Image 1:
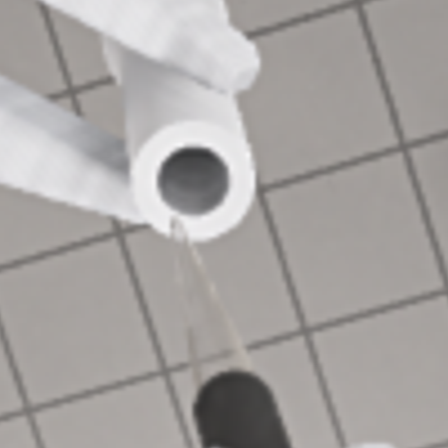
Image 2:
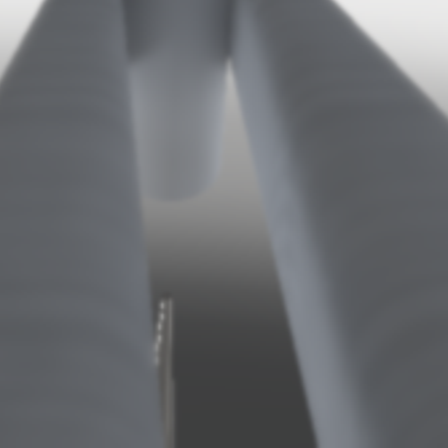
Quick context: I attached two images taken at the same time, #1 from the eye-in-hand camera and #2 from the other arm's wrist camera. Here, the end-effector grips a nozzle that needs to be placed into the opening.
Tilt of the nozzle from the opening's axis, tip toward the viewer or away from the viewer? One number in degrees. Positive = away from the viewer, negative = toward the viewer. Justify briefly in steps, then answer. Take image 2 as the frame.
Tip at [167, 296]
10 mm back along its center line: [163, 346]
If it were straight, that would be at [164, 351]
The difference has a component of 4.7 px away from the viewer
At about 7.29 px/mm, that's 4.7 / 7.29 = 0.6 mm
Its rear end leans asin(0.6 / 10) = 3° that way, so its tip points toward the viewer
So: -3
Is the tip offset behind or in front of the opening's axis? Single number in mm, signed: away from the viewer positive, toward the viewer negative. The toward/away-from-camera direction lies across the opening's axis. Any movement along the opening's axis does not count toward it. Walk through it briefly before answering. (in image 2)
Image 2: tip at [167, 296], opening at [167, 160]
Image 1: tip at [174, 221], opening at [193, 181]
Let g be the gap along the axis, d the offset away from image 2's camera, and s the offset to the right in image 2
s ≈ 0.5 mm
In image 2 it looks 15.0 mm out along the axis: 0.68 g - 0.74 d = 15.0
In image 1 it looks -2.2 mm across the axis (right is positive): 0.86 d + 0.51 s = -2.2
Solving: g = 19.0 mm, d = -2.9 mm
So: -2.9
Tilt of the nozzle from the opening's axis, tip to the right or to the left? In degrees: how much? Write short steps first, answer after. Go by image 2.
Tip at [167, 296]
10 mm back along its center line: [163, 346]
If it were straight, that would be at [164, 351]
The difference has a component of 1.3 px to the left
At about 8.59 px/mm, that's 1.3 / 8.59 = 0.2 mm
Its rear end leans asin(0.2 / 10) = 1° that way, so its tip points to the right
So: 1 degree right
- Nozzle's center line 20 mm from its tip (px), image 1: [199, 298]
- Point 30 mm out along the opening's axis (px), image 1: [211, 274]
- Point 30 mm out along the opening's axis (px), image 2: [161, 335]
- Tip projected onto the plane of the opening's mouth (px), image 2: [171, 180]
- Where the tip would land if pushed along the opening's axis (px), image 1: [166, 165]
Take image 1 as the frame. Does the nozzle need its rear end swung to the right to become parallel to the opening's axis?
No
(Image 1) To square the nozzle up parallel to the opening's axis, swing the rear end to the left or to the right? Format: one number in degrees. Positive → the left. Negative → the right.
3
